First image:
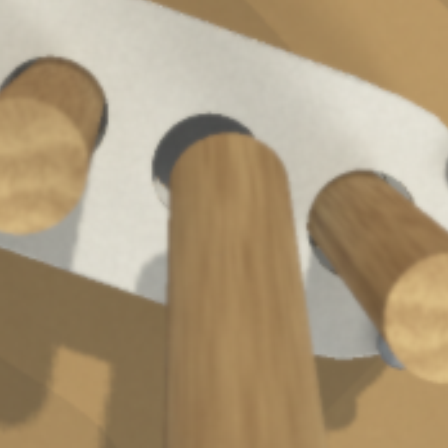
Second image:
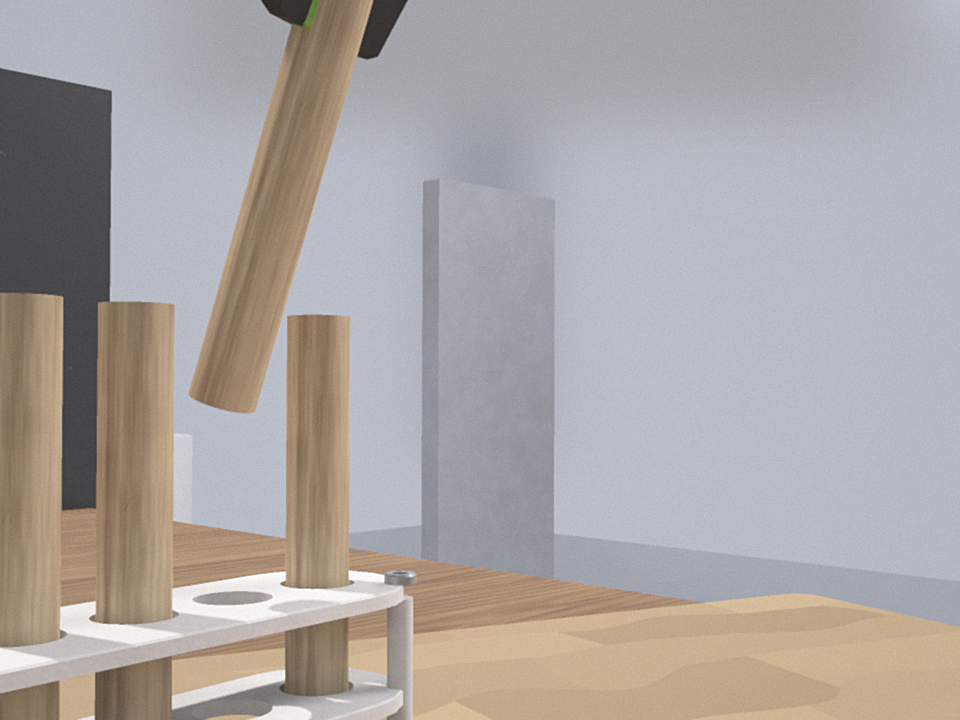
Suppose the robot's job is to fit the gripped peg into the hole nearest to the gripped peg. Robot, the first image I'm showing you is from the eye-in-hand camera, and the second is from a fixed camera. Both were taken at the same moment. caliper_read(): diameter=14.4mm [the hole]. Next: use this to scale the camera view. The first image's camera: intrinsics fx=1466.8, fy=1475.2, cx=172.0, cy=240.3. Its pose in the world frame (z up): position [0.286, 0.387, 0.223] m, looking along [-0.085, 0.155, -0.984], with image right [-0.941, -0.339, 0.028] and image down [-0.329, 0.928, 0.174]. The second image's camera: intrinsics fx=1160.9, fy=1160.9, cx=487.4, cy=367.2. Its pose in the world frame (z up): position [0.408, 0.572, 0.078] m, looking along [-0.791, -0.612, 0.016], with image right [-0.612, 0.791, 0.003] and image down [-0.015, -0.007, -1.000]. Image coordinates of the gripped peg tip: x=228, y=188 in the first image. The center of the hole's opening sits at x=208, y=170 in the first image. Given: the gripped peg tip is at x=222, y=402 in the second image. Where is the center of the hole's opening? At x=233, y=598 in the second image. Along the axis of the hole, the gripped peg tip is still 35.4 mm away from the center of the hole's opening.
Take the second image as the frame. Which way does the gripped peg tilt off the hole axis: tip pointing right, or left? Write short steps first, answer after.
Tip at x=222, y=402
50 mm back along its center line: x=297, y=136
If it were straight, that would be at x=223, y=129
The difference has a component of 72.3 px right
At about 5.66 px/mm, that's 72.3 / 5.66 = 12.8 mm
Its rear end leans asin(12.8 / 50) = 15° that way, so its tip points left
Answer: left
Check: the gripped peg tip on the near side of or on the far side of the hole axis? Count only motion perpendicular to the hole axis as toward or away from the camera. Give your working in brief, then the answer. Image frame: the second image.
Tip at x=222, y=402, hole at x=233, y=598
Gap along the axis ≈ 35.4 mm
Pushed straight in, it lands at x=220, y=596
Its miss has a component of 1.5 px to the far side
Scale that way ≈ 0.98 px/mm
Offset = 1.5 / 0.98 = 1.5 mm
Answer: far side
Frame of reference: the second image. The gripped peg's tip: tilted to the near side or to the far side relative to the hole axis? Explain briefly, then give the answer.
If it were straight, the gripped peg would be seen about 89° from end-on
It's seen about 78° from end-on
Its rear end leans 89 - 78 = 11° to the near side, so its tip points to the far side
Answer: far side
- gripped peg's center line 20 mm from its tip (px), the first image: x=234, y=288
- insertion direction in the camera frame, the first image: [-0.03, -0.17, 0.98]
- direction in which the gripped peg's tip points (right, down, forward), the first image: [0.01, -0.48, 0.88]
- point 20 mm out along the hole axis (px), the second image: x=233, y=487
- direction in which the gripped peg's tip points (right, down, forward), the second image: [-0.29, 0.95, 0.11]
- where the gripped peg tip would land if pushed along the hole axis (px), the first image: x=210, y=149
